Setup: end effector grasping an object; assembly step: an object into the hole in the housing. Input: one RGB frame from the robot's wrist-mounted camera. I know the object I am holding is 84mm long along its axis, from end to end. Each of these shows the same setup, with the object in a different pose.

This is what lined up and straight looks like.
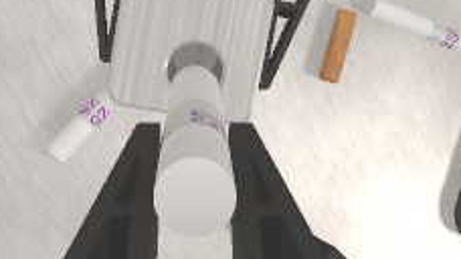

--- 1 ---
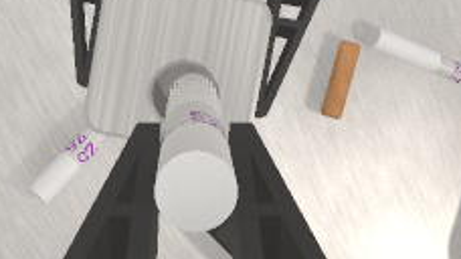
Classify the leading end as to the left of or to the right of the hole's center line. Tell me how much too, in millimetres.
Right, 2.1 mm
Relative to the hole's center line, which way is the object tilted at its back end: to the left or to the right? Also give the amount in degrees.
Right, 0.4°
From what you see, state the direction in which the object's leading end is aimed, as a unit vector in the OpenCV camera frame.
[-0.01, -0.15, 0.99]

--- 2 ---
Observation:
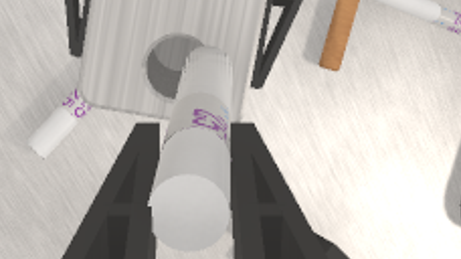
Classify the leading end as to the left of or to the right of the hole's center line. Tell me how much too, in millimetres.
Right, 6.6 mm
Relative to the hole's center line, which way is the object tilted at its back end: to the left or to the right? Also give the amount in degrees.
Left, 2.5°
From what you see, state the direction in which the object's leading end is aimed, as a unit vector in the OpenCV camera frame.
[0.04, -0.26, 0.97]

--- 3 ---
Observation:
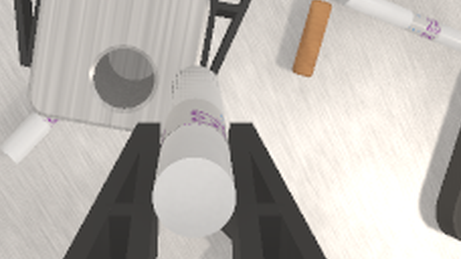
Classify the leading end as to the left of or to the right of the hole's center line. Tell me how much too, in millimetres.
Right, 16.5 mm
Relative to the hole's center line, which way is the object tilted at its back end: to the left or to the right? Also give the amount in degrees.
Left, 0.2°
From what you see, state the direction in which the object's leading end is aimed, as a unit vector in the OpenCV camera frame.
[0.00, -0.18, 0.98]

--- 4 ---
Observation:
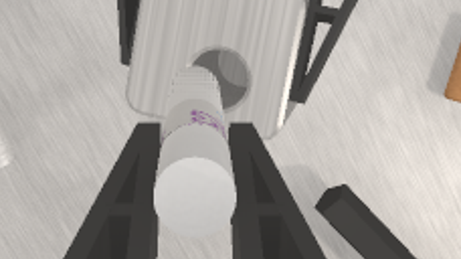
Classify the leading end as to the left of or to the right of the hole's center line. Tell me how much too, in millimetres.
Left, 3.3 mm
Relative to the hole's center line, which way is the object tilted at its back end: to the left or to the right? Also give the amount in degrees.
Right, 12.2°
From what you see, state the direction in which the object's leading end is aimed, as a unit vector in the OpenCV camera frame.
[0.00, -0.18, 0.98]

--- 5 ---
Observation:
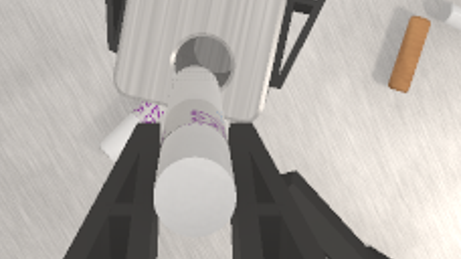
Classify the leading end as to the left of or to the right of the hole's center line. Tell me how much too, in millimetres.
Right, 0.8 mm
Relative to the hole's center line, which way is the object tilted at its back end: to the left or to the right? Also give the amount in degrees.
Right, 7.5°
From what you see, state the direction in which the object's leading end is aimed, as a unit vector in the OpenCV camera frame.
[0.00, -0.18, 0.98]

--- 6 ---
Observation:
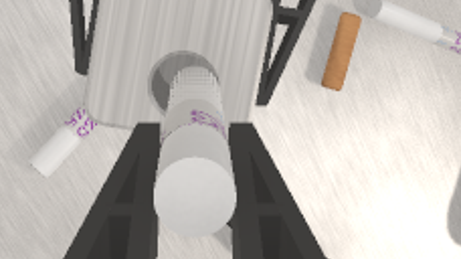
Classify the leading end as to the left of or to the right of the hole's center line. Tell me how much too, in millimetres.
Right, 2.6 mm
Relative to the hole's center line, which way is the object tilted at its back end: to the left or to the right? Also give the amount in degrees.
0.0°
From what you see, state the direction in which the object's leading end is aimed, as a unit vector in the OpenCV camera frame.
[0.00, -0.18, 0.98]

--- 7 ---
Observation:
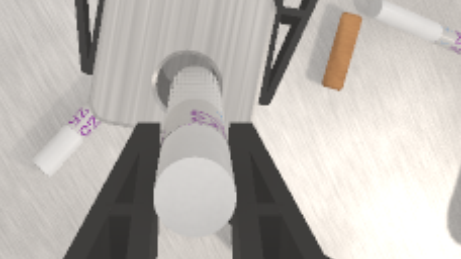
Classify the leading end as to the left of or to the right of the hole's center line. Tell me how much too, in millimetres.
Right, 1.7 mm
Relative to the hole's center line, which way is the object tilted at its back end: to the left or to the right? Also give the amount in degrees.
0.0°
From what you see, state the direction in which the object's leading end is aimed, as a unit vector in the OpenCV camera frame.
[0.00, -0.18, 0.98]
